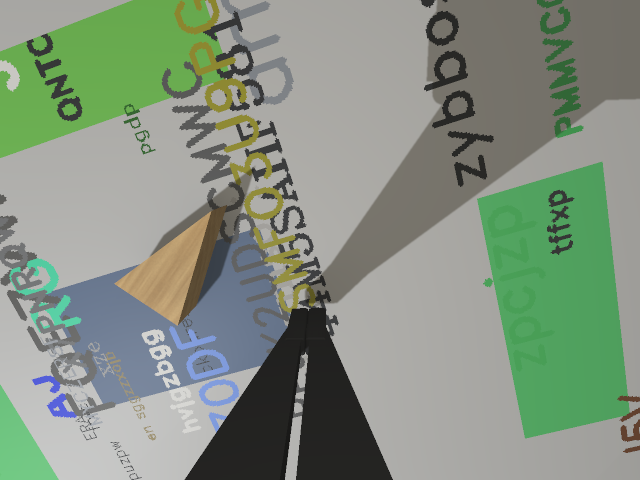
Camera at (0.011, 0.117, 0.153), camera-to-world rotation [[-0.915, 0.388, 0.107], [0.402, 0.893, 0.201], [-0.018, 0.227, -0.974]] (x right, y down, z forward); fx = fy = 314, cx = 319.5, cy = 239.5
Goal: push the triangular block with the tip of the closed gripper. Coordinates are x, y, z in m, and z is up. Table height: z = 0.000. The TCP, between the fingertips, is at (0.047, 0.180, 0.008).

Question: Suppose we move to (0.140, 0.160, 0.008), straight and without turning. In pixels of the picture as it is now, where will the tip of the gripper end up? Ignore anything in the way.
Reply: (131, 346)

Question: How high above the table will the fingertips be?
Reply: 0.008 m

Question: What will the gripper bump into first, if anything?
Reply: Nothing
